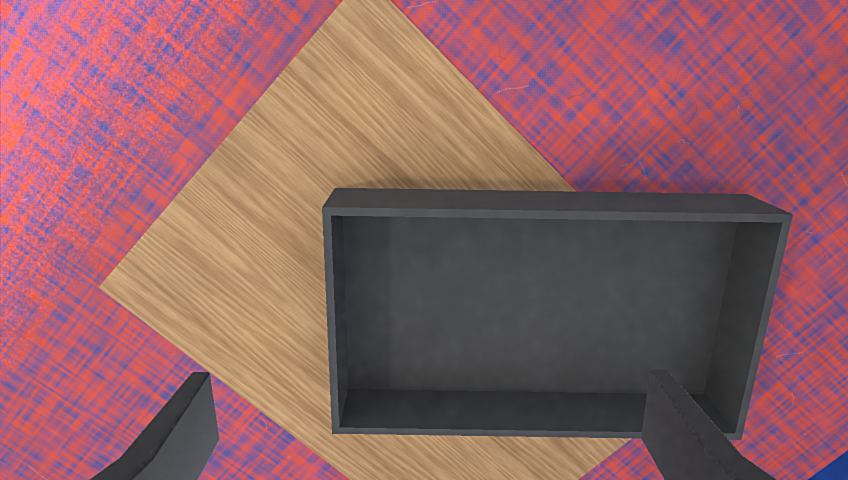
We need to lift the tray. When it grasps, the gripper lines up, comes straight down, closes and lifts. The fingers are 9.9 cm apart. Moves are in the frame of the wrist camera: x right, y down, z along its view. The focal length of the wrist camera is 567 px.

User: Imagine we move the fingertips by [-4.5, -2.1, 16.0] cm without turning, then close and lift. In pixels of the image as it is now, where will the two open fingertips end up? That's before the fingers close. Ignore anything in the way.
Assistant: [241, 275] and [434, 273]

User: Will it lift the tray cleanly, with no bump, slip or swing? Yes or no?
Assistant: Yes

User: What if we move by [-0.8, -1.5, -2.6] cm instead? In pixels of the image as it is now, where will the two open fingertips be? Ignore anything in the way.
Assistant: [122, 368] and [659, 366]

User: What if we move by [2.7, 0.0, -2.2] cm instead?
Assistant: [313, 441] and [832, 439]
